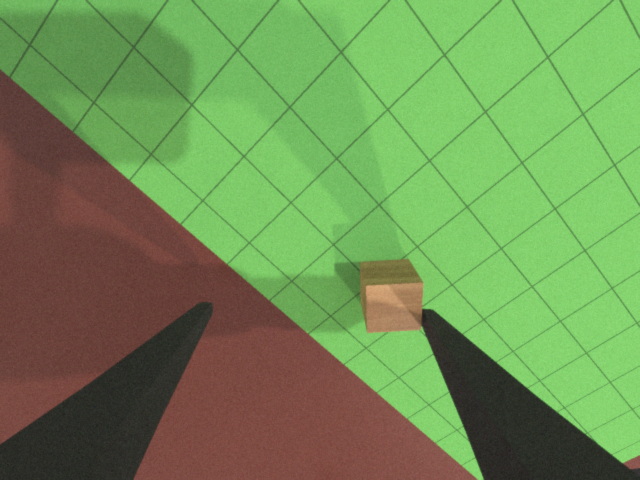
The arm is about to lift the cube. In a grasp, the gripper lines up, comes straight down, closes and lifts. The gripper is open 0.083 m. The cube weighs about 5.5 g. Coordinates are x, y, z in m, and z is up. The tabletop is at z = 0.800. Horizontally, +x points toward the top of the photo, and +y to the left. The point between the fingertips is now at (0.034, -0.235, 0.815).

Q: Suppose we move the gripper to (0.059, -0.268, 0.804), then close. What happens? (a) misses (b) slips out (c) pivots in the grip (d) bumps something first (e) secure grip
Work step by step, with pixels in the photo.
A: Open fingertips: (294, 237) and (499, 244)
Their height above the table: 0.004 m
Way in: clear.
Between the pads: nothing. They close 0.007 m to the side of it.
Answer: a

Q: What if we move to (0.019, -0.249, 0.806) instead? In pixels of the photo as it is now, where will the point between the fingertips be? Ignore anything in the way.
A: (347, 327)

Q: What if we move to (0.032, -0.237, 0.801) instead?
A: (320, 297)

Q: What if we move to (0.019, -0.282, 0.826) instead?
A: (437, 359)

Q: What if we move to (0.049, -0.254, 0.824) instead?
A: (369, 289)
